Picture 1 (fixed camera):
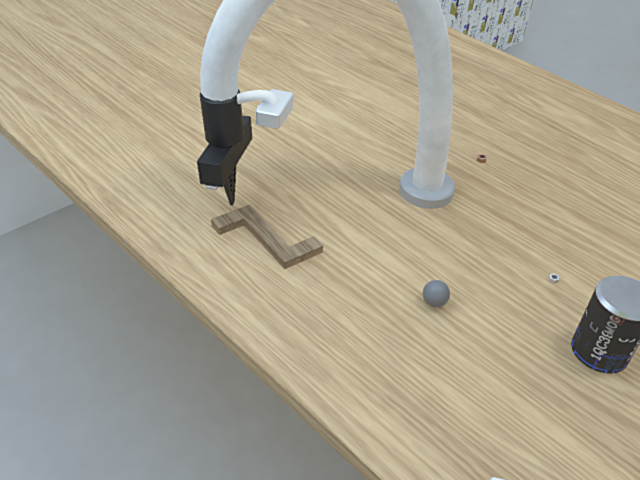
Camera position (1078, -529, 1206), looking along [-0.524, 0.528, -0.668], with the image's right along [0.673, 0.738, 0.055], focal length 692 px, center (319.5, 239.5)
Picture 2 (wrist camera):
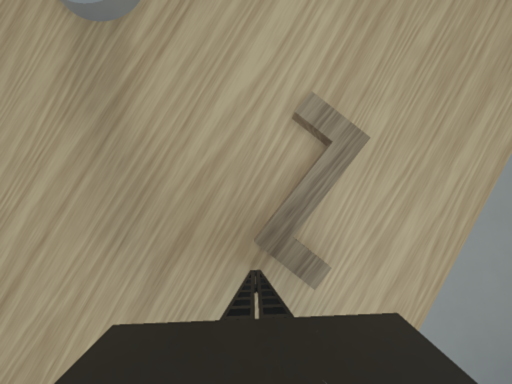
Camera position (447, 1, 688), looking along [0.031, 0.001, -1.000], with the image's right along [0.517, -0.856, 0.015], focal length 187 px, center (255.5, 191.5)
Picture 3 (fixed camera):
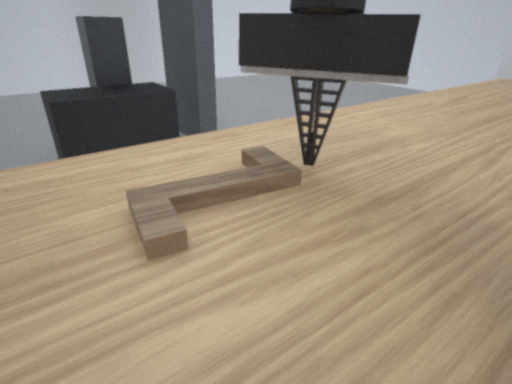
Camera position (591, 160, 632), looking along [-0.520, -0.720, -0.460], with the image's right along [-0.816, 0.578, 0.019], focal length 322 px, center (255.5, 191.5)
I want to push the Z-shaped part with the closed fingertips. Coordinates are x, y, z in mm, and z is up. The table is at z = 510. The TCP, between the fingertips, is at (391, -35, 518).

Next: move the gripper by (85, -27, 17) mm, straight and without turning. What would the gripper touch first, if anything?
The Z-shaped part

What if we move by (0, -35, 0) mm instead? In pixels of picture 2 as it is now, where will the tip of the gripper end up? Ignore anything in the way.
(289, 292)
